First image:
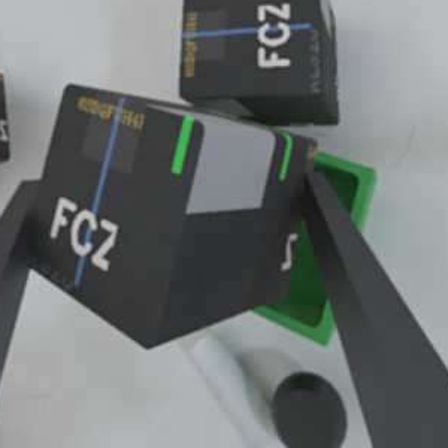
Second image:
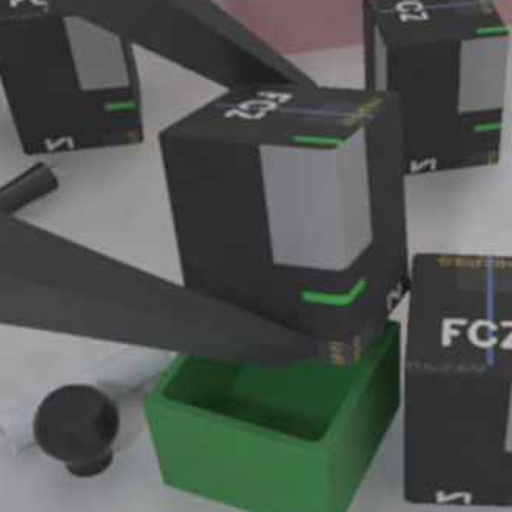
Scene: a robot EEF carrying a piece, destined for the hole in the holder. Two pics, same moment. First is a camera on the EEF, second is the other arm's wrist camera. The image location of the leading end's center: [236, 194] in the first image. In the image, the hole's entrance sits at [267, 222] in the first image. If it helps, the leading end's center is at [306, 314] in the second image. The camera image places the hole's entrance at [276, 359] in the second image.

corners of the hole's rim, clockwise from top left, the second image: [239, 284], [386, 325], [319, 444], [158, 396]
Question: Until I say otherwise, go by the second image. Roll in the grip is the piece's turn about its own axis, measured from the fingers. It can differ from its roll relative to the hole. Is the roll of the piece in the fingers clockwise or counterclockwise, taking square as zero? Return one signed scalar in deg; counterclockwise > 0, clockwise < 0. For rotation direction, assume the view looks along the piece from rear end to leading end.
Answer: -18.7
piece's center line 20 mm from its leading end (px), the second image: [297, 237]
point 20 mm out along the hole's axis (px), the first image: [249, 223]
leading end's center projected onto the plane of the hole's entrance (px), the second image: [308, 341]
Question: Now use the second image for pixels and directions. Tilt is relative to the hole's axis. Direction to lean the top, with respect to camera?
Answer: Toward the camera.
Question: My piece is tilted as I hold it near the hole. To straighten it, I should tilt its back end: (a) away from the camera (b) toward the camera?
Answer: b
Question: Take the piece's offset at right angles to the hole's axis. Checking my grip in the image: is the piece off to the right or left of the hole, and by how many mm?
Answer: Right, 8.1 mm
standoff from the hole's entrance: 8.9 mm
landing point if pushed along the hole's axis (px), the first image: [244, 195]
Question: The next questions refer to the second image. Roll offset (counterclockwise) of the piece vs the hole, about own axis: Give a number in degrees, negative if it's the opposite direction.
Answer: 1.7
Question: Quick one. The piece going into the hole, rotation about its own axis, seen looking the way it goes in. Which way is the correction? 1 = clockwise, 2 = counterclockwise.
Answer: 1
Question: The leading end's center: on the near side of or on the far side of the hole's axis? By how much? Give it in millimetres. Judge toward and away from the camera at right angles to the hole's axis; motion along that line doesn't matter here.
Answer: 5.0 mm to the far side
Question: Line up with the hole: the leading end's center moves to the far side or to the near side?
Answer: near side
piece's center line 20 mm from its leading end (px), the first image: [191, 196]
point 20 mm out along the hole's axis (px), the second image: [268, 299]
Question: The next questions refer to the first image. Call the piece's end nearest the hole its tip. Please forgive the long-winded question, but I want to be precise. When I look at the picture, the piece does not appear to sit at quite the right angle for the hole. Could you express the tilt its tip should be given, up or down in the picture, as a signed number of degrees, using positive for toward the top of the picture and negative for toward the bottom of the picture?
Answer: -3.1°
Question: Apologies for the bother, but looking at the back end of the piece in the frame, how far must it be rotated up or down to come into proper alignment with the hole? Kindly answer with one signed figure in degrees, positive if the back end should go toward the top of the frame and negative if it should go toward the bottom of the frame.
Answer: +3.1°
